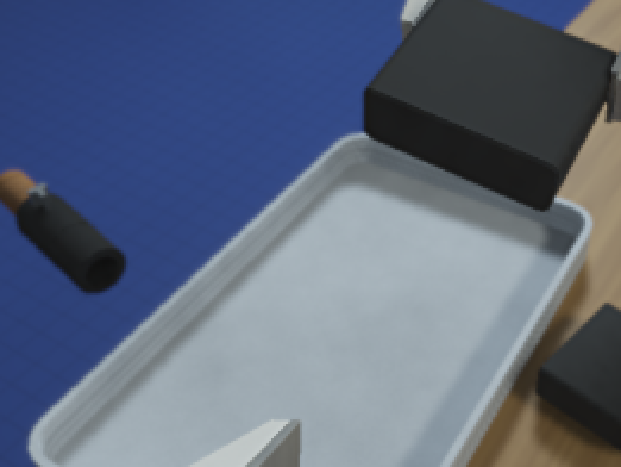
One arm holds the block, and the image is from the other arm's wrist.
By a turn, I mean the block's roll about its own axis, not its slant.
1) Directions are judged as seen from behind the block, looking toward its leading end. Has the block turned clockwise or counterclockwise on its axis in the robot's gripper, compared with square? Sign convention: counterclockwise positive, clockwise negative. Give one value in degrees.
8

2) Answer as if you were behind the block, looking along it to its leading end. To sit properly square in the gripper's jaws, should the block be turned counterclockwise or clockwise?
clockwise

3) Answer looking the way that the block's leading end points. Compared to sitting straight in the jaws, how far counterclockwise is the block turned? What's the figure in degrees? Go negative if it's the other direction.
8

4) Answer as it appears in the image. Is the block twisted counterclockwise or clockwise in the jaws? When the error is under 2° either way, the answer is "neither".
clockwise
